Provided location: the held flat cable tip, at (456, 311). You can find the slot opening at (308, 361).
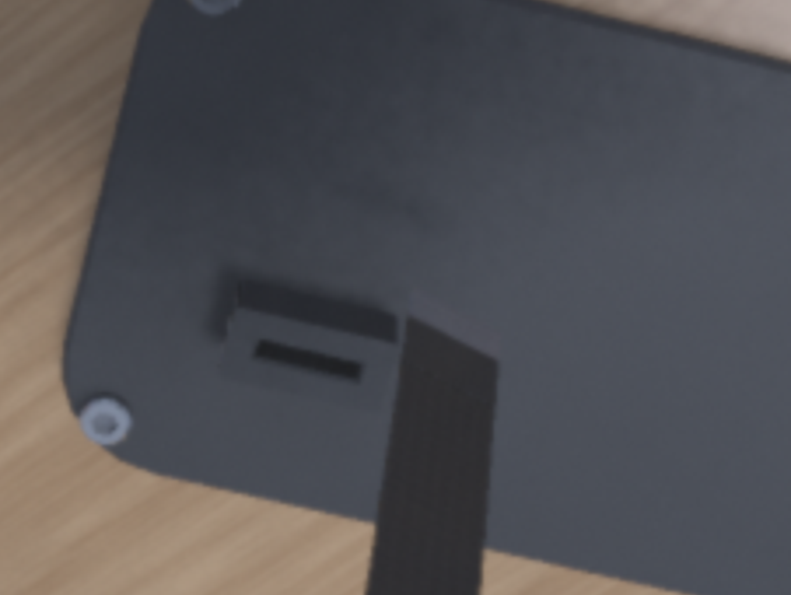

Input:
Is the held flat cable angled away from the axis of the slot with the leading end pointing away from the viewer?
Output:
no

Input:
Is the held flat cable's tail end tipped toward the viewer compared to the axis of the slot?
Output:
no

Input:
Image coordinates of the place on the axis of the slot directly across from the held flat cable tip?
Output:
(304, 408)

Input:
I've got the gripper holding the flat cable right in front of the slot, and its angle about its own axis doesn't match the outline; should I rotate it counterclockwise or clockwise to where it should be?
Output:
Rotate it 13° counterclockwise.

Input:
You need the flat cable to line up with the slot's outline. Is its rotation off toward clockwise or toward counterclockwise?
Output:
It's off toward clockwise.

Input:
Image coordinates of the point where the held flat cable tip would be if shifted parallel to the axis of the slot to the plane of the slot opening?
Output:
(453, 268)

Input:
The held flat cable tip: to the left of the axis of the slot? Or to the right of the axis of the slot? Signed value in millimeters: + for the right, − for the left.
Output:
12.6

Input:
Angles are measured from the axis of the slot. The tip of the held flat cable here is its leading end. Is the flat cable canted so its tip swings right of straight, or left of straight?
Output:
Right

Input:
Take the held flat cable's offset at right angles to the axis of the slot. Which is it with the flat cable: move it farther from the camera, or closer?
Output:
Move it farther from the camera, 9.2 mm.

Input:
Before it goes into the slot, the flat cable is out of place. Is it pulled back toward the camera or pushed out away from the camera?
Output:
Pulled back

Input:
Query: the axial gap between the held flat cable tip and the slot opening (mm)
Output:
7.3 mm

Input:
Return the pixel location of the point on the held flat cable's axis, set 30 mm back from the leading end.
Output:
(426, 570)
